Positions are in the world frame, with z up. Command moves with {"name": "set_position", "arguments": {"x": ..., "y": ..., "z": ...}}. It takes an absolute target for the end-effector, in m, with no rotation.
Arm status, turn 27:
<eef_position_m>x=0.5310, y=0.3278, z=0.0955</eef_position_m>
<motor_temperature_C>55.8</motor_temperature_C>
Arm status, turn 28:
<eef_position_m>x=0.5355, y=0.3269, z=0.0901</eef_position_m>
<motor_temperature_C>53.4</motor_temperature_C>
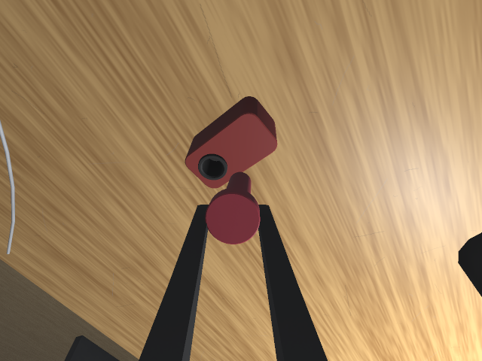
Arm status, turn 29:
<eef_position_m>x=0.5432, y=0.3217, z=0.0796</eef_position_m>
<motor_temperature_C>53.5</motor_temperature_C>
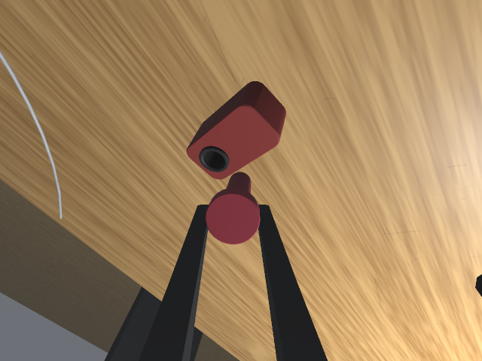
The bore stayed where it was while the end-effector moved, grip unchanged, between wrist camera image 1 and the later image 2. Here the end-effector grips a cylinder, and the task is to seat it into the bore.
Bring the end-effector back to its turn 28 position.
{"name": "set_position", "arguments": {"x": 0.5355, "y": 0.3269, "z": 0.0901}}
